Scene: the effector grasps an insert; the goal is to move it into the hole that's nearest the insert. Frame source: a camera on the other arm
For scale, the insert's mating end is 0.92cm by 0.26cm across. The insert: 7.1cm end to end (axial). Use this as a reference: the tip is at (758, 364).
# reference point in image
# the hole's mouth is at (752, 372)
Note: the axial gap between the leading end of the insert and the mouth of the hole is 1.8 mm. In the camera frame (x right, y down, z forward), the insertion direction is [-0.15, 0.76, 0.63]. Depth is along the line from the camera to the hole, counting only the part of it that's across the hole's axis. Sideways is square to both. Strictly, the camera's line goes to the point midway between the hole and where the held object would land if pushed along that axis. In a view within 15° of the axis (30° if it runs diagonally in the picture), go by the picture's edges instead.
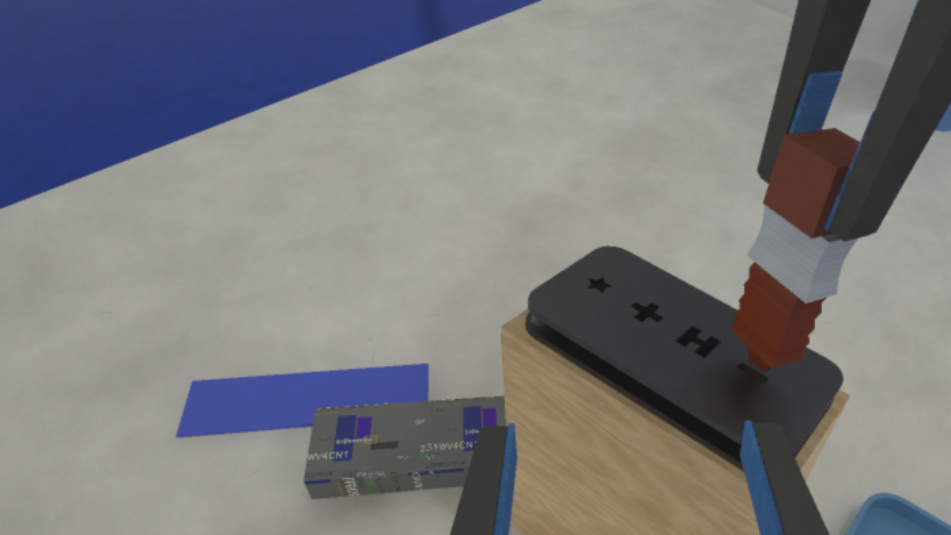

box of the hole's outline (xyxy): [736, 362, 769, 383]
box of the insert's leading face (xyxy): [748, 357, 767, 372]
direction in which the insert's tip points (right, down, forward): [-0.13, 0.79, 0.60]
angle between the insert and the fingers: 2°
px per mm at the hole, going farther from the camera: 2.1
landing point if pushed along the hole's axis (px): (756, 369)

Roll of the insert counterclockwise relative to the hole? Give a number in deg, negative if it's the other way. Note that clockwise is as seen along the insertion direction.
-23

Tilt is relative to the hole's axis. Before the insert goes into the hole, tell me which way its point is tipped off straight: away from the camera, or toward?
Toward

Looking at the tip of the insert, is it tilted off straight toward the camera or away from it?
Toward

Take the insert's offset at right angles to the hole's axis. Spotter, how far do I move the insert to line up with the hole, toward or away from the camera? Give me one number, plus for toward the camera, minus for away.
+2.1 mm

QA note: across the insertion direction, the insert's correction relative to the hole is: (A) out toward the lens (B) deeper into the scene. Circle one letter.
A

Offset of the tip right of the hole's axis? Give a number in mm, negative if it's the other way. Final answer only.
0.6
